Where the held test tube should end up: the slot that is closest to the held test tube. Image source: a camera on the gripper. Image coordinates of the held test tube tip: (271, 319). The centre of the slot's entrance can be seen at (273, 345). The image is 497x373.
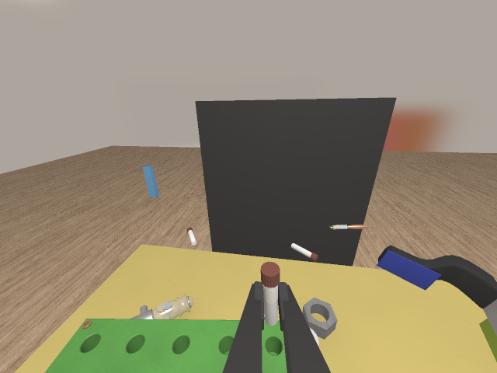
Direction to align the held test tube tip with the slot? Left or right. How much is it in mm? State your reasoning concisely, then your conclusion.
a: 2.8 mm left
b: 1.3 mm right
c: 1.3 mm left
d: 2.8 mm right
Tip at (271, 319), slot at (273, 345)
Gap along the axis ≈ 21.8 mm
Pushed straight in, it lands at (270, 339)
Its miss has a component of 4.1 px left
Scale that way ≈ 1.44 px/mm
Offset = 4.1 / 1.44 = 2.8 mm
=> d

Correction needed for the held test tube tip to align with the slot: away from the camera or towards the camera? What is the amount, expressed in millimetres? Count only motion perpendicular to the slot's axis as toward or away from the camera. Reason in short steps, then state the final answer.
Tip at (271, 319), slot at (273, 345)
Gap along the axis ≈ 21.8 mm
Pushed straight in, it lands at (270, 339)
Its miss has a component of 5.0 px away from the camera
Scale that way ≈ 1.58 px/mm
Offset = 5.0 / 1.58 = 3.2 mm
=> towards, 3.2 mm

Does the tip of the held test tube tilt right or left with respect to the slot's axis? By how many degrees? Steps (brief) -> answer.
Tip at (271, 319)
30 mm back along its center line: (270, 288)
If it were straight, that would be at (272, 288)
The difference has a component of 2.0 px left
At about 1.66 px/mm, that's 2.0 / 1.66 = 1.2 mm
Its top leans asin(1.2 / 30) = 2° that way, so its tip points right
=> right, 2°
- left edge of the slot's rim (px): (265, 343)
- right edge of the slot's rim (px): (282, 346)
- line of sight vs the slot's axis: 28°
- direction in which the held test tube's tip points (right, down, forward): [0.06, 0.92, 0.40]
